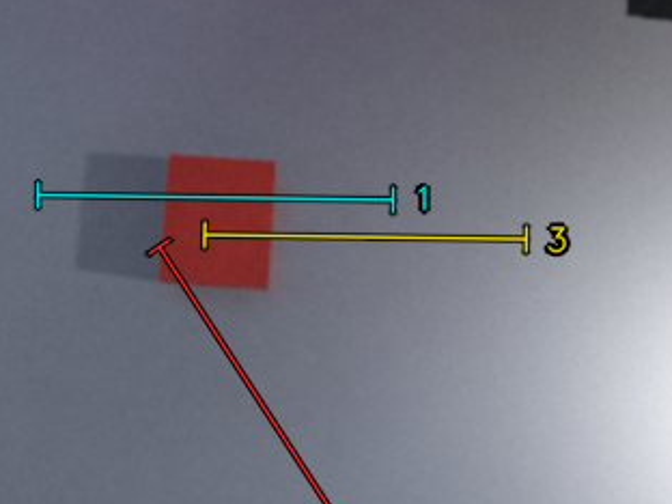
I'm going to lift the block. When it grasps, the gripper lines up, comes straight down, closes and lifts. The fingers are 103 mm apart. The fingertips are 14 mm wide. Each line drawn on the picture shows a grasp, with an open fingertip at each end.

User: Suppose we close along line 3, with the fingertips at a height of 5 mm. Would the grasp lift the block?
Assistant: No
